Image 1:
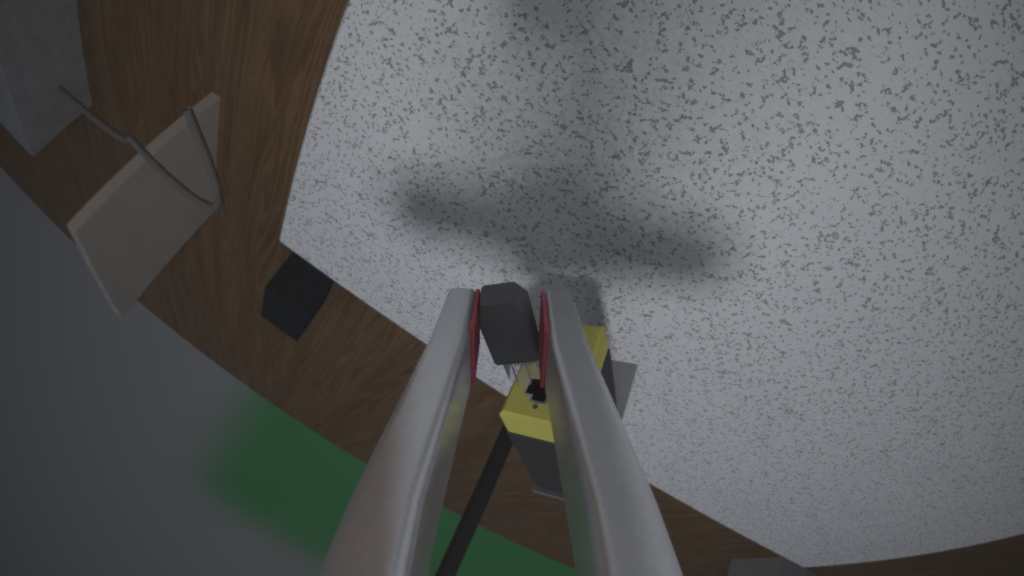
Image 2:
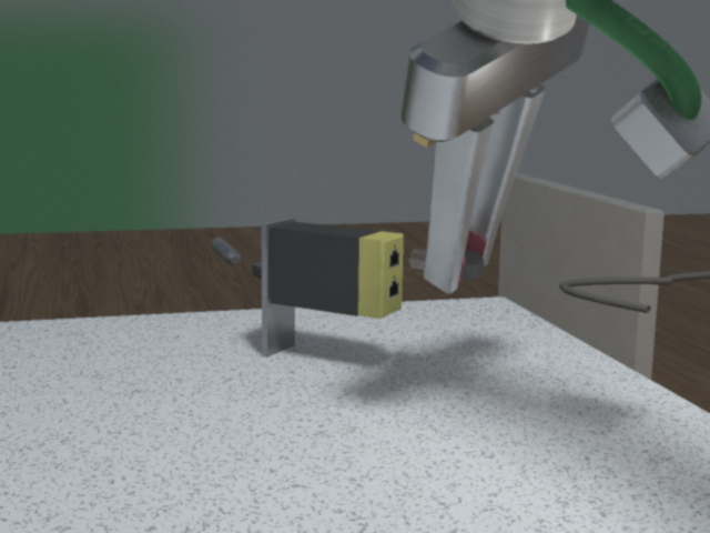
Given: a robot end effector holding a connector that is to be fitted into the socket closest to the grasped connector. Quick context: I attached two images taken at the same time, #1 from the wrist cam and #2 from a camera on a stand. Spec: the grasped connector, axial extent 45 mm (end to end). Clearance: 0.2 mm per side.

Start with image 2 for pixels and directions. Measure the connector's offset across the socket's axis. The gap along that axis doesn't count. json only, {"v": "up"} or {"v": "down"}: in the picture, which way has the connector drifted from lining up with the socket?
{"v": "up"}
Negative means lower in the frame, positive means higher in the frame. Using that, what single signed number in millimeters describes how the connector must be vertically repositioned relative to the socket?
-2.0 mm
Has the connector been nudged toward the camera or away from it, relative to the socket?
Away from it
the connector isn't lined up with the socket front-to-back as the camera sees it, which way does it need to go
forward, toward the camera
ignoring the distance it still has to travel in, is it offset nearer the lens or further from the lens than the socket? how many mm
further from the lens, 4.3 mm
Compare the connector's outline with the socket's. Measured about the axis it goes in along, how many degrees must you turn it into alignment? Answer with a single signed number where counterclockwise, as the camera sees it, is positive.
-20 degrees
